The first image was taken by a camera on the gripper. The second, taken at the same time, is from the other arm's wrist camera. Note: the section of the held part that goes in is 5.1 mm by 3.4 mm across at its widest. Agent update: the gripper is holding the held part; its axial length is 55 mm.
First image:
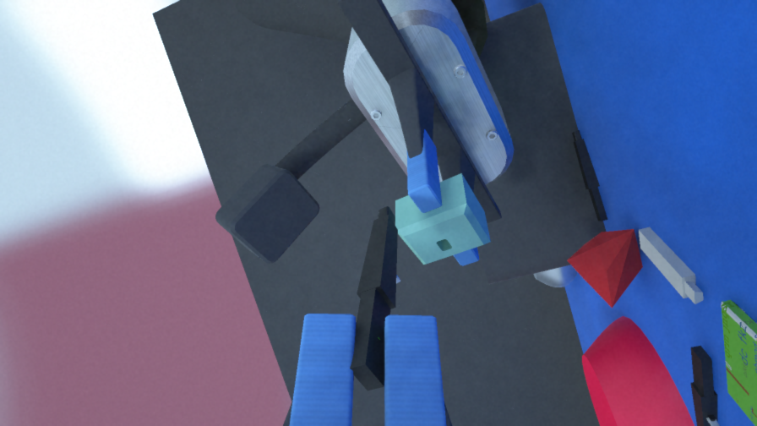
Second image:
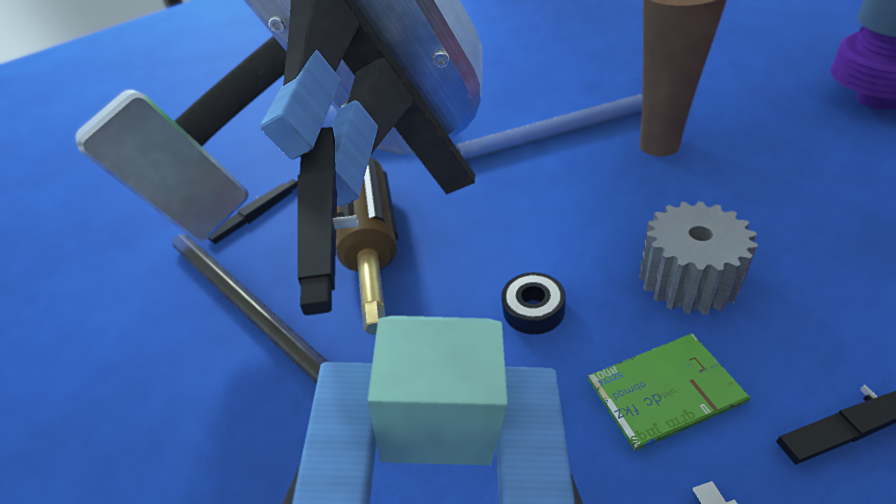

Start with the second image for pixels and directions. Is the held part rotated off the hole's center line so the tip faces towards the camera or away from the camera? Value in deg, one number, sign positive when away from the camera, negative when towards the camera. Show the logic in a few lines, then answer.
Tip at (316, 308)
50 mm back along its center line: (318, 145)
If it were straight, that would be at (355, 137)
The difference has a component of 11.6 px away from the camera
At about 3.43 px/mm, that's 11.6 / 3.43 = 3.4 mm
Its tail end leans asin(3.4 / 50) = 4° that way, so its tip points towards the camera
Answer: -4
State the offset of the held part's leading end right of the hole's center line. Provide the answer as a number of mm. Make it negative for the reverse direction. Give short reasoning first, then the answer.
Tip at (316, 308), hole at (450, 347)
Gap along the axis ≈ 2.4 mm
Pushed straight in, it lands at (313, 320)
Its miss has a component of 139.4 px left
Scale that way ≈ 5.75 px/mm
Offset = 139.4 / 5.75 = 24.2 mm
Answer: -24.2
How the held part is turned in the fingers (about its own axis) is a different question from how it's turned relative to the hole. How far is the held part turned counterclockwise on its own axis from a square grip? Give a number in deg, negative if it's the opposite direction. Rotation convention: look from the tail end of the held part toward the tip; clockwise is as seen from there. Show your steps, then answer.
Across its tip, its midline runs from (301, 310) to (330, 306)
Square in the fingers, that would run from (304, 314) to (327, 302)
So it's rolled about 30° counterclockwise
Answer: 30
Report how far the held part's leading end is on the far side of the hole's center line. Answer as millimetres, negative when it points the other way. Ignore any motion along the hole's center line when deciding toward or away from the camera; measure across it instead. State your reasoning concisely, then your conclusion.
The second image: tip at (316, 308), hole at (450, 347)
The first image: tip at (387, 213), hole at (444, 245)
Let g be the gap along the axis, d the offset away from the second image's camera, and s the offset to the right in the second image
s ≈ -24.2 mm
In the second image it looks 6.3 mm out along the axis: 0.86 g - 0.51 d - 0.08 s = 6.3
In the first image it looks -15.6 mm across the axis (right is positive): 0.88 d + 0.48 s = -15.6
Solving: g = 2.4 mm, d = -4.5 mm
Answer: -4.5
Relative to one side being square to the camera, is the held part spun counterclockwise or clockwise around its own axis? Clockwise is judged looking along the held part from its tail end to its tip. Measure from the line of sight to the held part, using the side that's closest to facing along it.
Clockwise
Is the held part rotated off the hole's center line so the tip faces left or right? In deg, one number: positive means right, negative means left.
10
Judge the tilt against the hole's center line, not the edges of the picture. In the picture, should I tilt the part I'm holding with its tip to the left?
Yes
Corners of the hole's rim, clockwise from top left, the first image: (435, 242), (446, 238), (453, 248), (442, 251)
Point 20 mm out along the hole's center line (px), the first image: (449, 297)
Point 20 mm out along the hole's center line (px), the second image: (451, 263)
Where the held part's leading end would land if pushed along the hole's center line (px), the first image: (387, 208)
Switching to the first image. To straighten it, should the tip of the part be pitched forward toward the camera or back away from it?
The tip should be pitched forward toward the camera.
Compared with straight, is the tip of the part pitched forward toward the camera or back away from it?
The tip is pitched back away from the camera.
